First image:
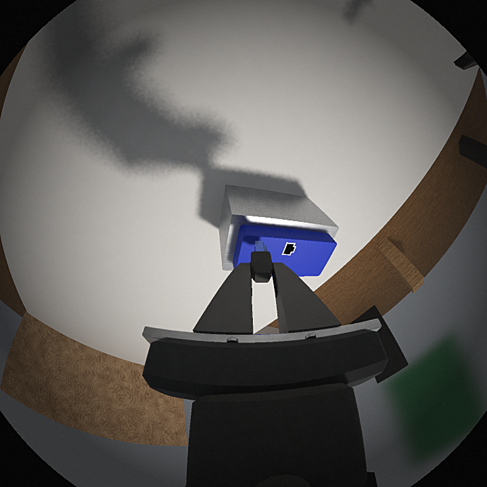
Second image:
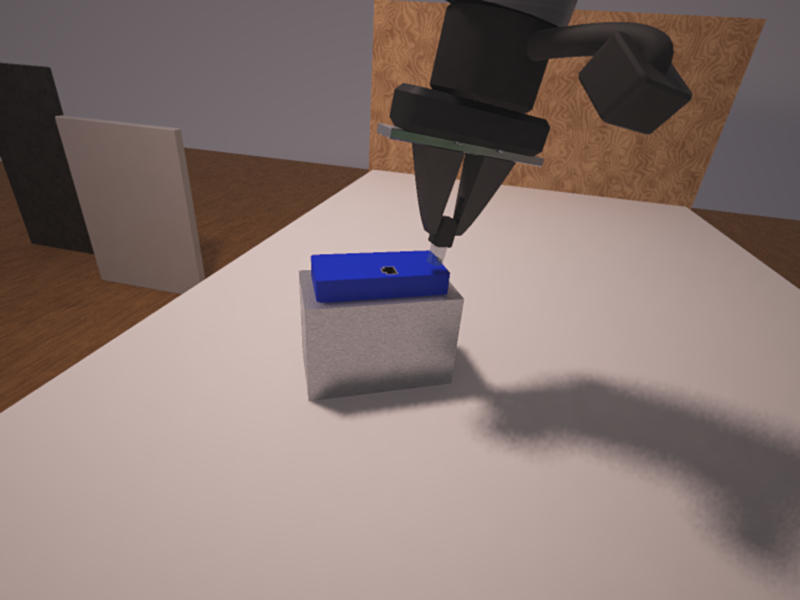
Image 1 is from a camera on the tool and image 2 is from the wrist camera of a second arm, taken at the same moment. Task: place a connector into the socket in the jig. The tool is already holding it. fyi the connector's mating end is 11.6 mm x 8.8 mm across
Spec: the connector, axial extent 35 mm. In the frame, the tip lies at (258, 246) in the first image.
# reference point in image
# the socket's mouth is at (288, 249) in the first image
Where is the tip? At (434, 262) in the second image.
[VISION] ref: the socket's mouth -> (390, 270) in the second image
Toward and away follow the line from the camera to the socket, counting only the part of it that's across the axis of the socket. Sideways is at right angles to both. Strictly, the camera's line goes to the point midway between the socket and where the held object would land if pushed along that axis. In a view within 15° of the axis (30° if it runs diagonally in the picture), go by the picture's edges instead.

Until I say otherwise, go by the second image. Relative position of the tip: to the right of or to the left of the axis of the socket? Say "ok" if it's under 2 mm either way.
Right
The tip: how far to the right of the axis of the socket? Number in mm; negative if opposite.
32
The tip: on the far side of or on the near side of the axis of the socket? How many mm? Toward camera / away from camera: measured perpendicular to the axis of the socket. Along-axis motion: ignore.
Far side, 5 mm
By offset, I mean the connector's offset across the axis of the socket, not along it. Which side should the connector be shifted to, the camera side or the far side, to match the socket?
The camera side, 5 mm.
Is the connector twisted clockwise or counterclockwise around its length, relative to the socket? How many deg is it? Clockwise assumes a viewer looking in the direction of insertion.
Counterclockwise, 11 degrees
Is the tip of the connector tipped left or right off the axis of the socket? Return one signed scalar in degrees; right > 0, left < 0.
-8
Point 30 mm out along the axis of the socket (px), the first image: (300, 272)
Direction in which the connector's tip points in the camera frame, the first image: [0.00, -0.58, 0.82]
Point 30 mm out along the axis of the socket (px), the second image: (392, 231)
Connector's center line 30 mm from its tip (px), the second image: (445, 224)
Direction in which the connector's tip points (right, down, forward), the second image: [-0.22, 0.88, 0.42]
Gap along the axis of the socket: 7 mm
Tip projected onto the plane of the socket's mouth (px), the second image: (433, 271)
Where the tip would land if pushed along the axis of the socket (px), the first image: (256, 241)
